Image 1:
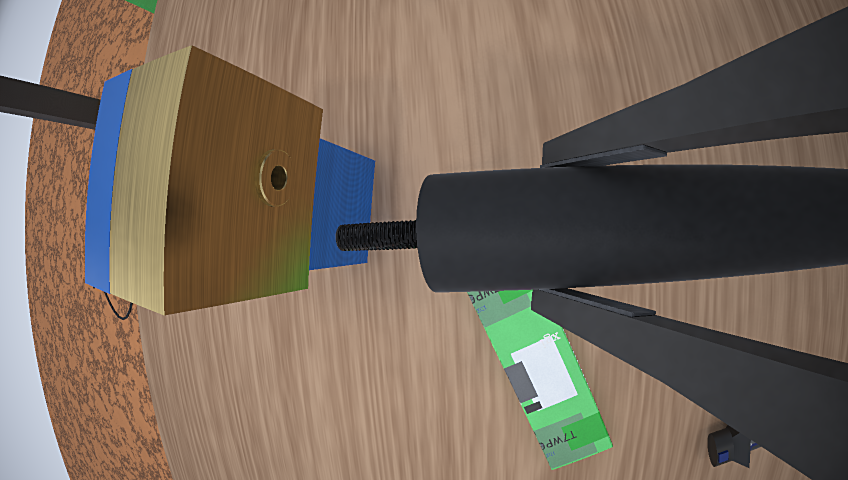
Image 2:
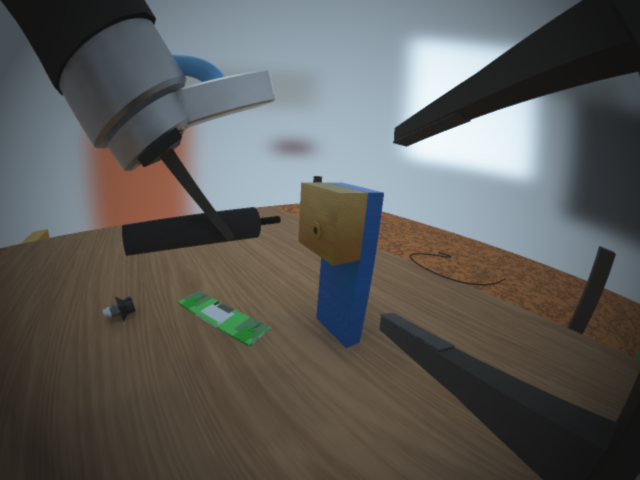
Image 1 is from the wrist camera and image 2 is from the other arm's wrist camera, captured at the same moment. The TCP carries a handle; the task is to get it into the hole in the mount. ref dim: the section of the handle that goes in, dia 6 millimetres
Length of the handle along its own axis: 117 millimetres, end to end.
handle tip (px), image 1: [341, 237]
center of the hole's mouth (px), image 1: [279, 177]
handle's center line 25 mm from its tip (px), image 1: [453, 232]
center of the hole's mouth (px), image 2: [315, 230]
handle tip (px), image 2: [279, 219]
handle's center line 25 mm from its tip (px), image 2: [250, 222]
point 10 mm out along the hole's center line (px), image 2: [304, 231]
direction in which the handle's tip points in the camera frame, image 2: [0.79, -0.14, 0.60]
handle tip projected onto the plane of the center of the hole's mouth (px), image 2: [307, 217]
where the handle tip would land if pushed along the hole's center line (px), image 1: [255, 229]
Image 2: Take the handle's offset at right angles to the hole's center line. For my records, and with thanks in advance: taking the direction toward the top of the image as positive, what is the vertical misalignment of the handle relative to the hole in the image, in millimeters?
+11.7 mm
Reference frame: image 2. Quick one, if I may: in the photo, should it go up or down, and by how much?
Down, 11.7 mm
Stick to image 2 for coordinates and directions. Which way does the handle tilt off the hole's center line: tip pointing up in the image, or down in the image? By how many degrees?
2 degrees up
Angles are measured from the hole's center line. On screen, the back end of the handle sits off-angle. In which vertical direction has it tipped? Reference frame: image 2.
Down
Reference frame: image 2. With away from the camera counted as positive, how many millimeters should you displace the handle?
-11.0 mm
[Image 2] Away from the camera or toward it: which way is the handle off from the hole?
away
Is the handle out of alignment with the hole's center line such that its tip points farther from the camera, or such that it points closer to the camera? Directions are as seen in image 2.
farther
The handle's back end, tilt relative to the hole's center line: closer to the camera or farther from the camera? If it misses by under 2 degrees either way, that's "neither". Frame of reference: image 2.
closer
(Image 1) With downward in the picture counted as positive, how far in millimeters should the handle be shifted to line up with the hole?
-13.7 mm
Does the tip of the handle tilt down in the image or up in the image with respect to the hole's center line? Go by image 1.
down
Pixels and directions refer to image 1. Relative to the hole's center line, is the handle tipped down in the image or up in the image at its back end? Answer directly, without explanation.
up
